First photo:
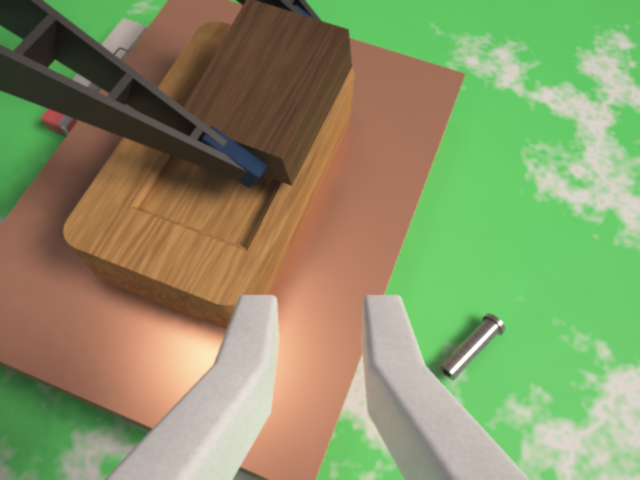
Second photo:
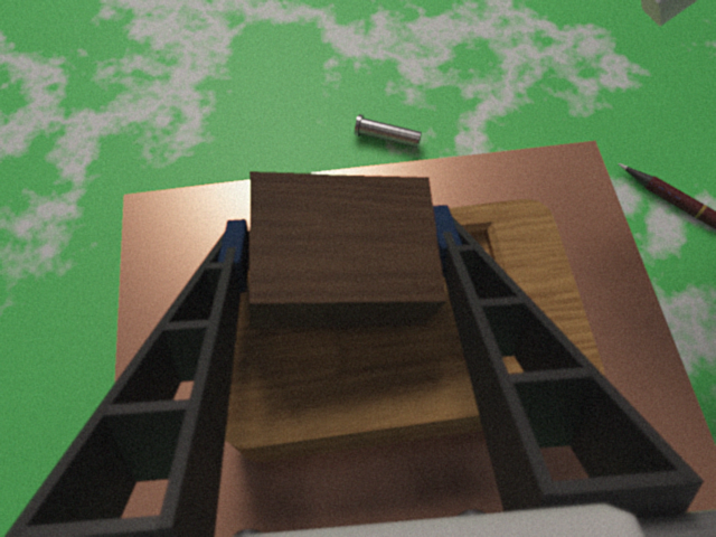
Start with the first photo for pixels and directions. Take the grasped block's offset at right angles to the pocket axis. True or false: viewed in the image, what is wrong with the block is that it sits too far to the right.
True
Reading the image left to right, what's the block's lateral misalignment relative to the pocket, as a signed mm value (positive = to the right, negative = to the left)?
+22.0 mm
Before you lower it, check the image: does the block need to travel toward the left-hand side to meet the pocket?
Yes
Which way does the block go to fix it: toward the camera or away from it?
Toward the camera, 17.1 mm.
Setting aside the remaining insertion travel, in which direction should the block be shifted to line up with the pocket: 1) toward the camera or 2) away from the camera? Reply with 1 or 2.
1
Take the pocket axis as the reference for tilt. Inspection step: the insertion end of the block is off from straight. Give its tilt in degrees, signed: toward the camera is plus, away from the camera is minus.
-6°
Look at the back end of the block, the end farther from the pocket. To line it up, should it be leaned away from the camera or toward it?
Away
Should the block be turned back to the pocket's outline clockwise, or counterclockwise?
counterclockwise
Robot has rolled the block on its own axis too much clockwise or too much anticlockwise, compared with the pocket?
clockwise
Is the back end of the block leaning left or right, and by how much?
Left, 9°
